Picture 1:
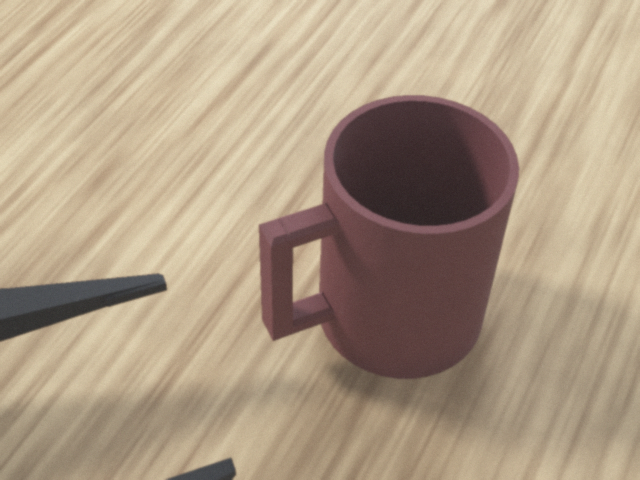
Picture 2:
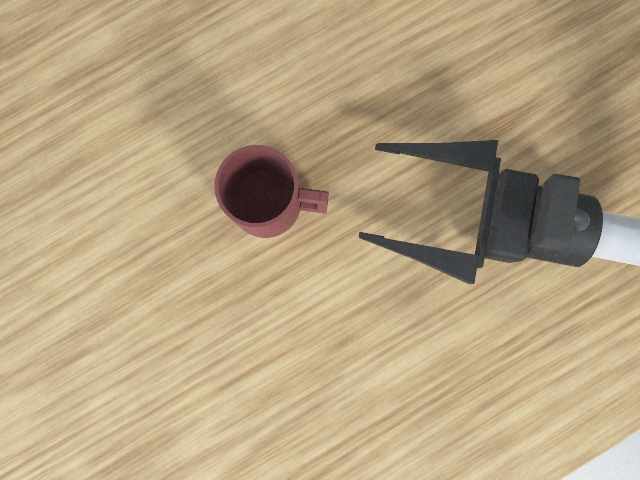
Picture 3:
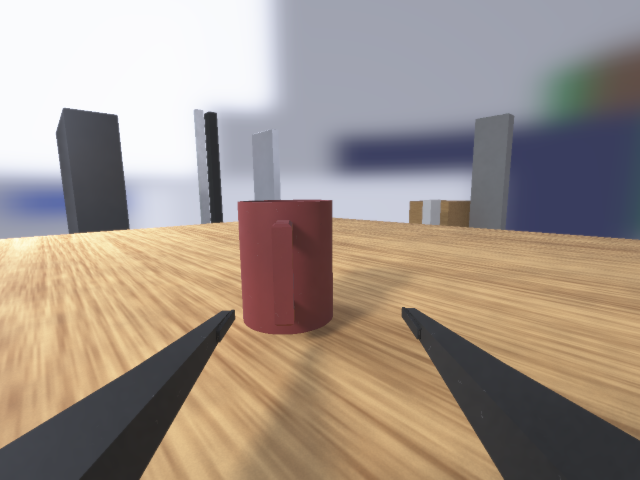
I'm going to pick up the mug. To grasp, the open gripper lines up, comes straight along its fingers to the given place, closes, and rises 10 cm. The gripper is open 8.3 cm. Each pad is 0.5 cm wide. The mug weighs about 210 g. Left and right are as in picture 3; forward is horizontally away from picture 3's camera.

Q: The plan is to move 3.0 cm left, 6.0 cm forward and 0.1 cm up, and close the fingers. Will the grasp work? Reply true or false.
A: true

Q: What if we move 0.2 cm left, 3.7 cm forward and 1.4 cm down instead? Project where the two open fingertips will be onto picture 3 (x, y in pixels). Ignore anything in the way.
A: (249, 312) and (382, 310)

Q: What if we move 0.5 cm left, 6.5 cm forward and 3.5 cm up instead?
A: (251, 229) and (371, 228)

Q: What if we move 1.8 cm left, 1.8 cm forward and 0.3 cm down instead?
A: (211, 307) and (360, 305)

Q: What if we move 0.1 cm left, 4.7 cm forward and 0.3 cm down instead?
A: (253, 290) and (380, 288)
